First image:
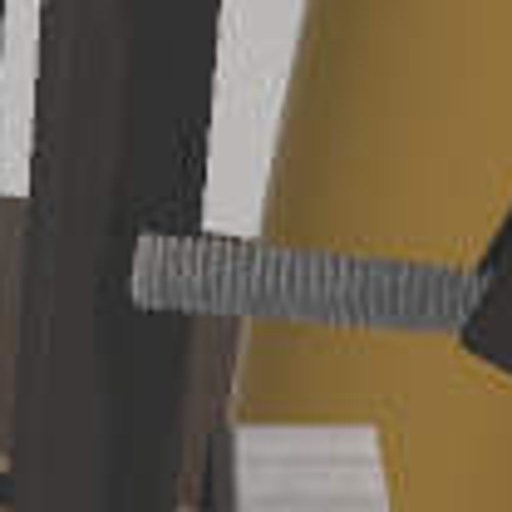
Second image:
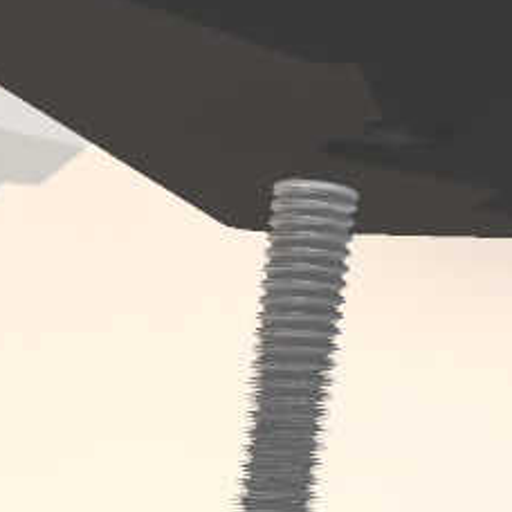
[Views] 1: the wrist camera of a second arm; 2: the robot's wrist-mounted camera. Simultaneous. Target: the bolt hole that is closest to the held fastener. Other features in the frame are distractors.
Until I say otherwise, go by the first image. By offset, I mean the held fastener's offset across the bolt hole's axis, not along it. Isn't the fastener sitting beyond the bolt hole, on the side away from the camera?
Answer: No
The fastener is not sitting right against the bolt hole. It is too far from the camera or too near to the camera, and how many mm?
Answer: Too near to the camera, by 8.2 mm.
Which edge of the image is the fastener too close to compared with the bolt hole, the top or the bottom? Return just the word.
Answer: bottom
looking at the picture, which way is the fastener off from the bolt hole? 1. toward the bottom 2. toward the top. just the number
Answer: 1
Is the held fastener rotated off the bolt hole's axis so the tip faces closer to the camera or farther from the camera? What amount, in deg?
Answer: farther, 3°
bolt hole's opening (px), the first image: [117, 210]
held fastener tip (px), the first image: [139, 270]
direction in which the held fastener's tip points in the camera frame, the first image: [-0.96, -0.11, 0.25]
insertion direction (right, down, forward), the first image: [-0.97, -0.11, 0.20]
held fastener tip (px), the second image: [316, 188]
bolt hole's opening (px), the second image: [409, 132]
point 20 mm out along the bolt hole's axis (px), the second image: [396, 356]
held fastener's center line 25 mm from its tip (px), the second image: [281, 463]
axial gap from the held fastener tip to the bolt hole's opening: 4.4 mm
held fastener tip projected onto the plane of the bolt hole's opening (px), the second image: [320, 142]
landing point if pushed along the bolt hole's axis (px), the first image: [98, 265]
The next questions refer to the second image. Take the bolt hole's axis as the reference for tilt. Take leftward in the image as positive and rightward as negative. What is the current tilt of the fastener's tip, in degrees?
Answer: -3°
